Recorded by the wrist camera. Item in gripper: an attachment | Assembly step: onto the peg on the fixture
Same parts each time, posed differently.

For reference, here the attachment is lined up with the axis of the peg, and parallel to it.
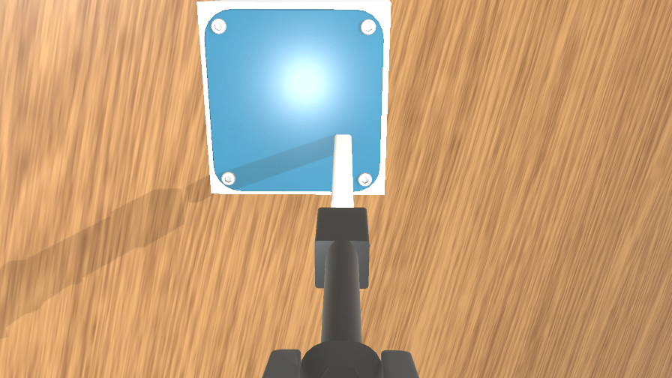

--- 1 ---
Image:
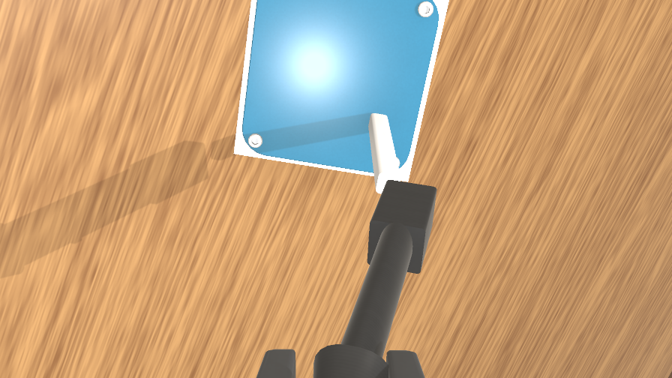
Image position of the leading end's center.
[409, 204]

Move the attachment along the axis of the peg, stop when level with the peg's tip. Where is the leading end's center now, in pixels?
[405, 184]

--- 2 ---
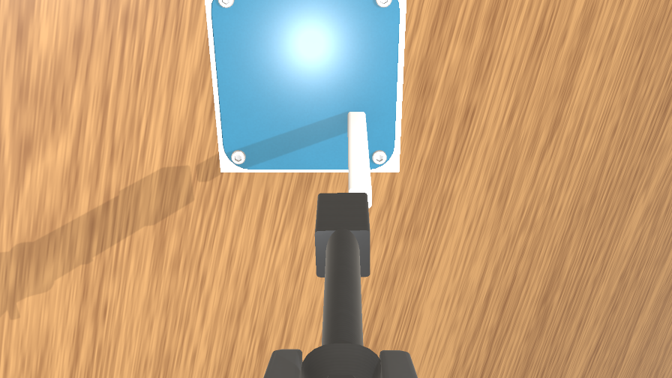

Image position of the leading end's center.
[342, 214]

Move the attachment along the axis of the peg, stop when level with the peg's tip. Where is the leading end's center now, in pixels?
[343, 203]

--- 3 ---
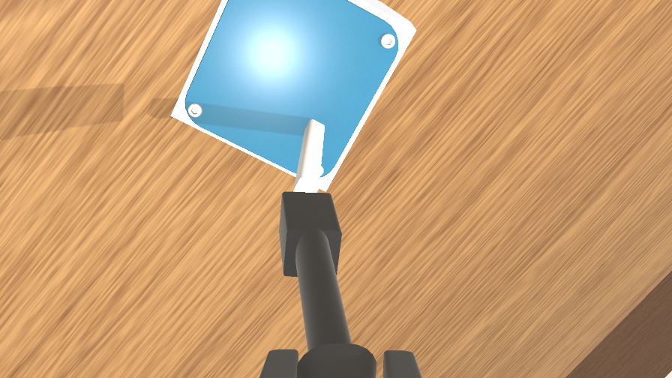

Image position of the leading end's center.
[305, 213]

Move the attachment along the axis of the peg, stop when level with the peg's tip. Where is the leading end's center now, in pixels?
[309, 183]

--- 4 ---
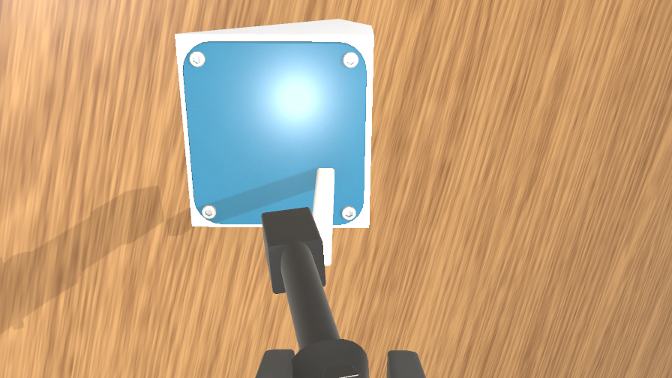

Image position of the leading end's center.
[287, 231]

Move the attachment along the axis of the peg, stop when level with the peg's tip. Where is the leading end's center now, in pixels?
[288, 227]

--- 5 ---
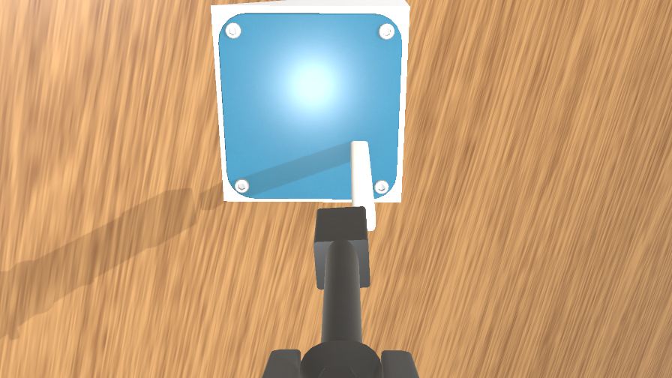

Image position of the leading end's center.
[342, 229]

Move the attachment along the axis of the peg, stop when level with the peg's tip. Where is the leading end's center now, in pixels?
[342, 220]

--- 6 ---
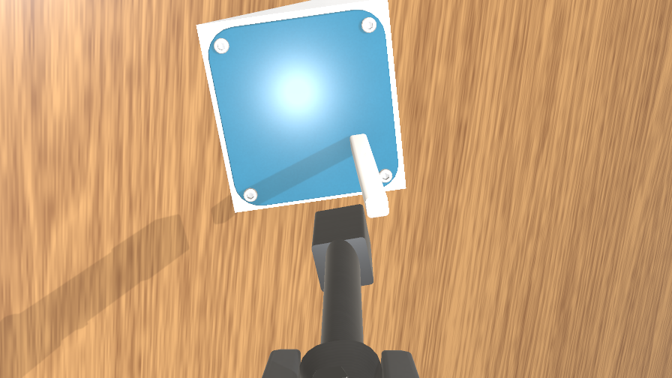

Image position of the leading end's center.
[343, 229]

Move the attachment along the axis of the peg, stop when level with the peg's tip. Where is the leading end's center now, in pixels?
[340, 211]

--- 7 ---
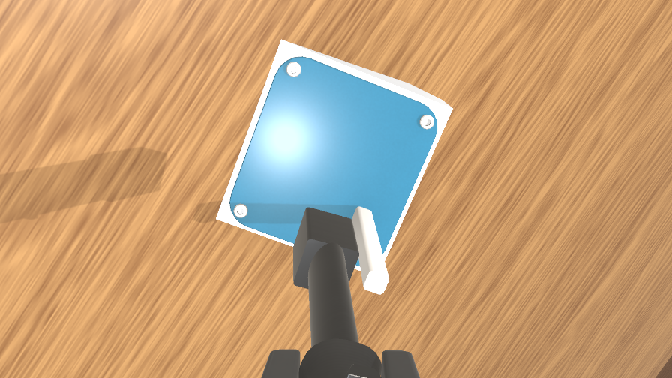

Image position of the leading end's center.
[322, 233]

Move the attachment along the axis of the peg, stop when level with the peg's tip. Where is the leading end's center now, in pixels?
[322, 223]
